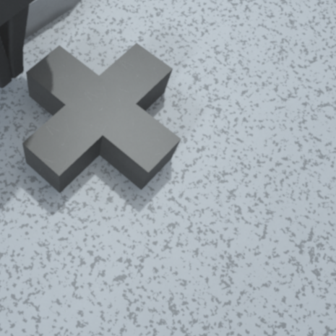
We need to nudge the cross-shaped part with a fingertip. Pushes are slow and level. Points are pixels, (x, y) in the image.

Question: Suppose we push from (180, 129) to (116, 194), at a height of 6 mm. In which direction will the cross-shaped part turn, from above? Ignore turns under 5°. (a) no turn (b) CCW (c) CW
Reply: c
